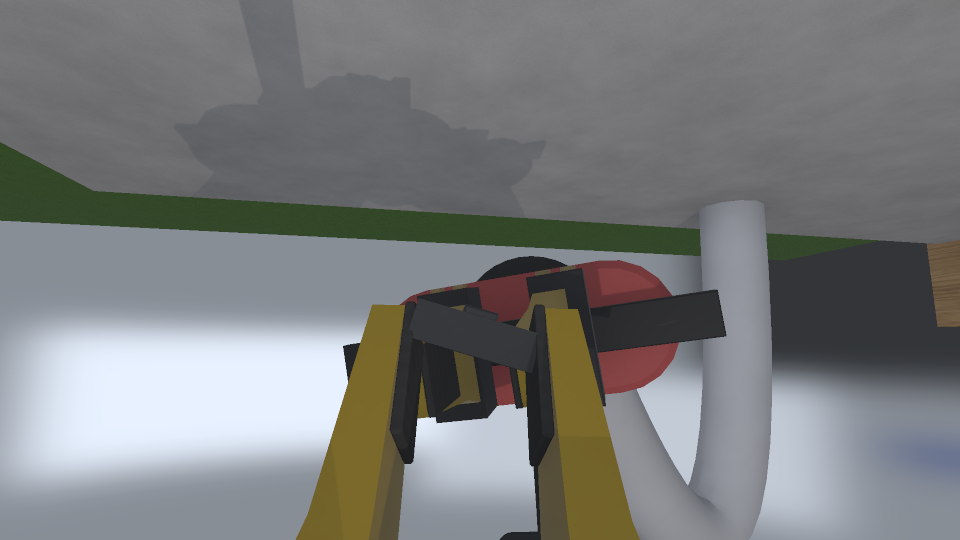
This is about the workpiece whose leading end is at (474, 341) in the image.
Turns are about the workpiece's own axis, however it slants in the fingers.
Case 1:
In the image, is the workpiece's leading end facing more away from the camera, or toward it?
Away
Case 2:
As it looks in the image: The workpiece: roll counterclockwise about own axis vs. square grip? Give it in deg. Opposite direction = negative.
-15.1
